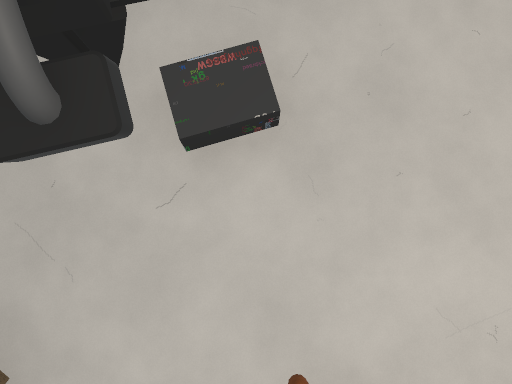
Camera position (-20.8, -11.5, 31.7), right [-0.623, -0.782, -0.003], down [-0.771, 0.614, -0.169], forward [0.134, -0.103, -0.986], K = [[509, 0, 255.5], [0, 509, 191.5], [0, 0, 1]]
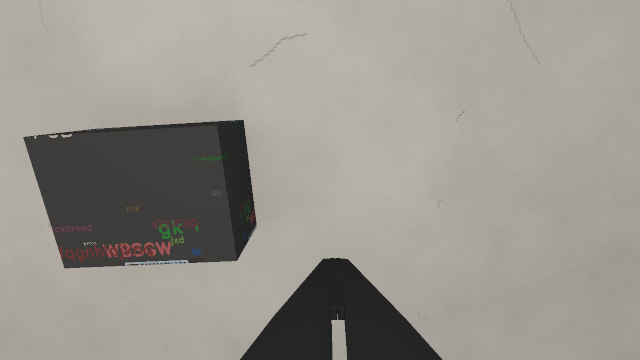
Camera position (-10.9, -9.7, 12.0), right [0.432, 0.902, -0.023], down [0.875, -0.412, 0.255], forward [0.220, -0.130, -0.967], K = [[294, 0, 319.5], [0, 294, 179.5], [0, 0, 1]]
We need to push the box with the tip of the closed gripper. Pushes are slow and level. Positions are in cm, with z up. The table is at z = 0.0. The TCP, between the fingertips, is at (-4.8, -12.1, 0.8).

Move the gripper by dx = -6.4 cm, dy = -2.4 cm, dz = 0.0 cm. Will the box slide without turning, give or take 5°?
No
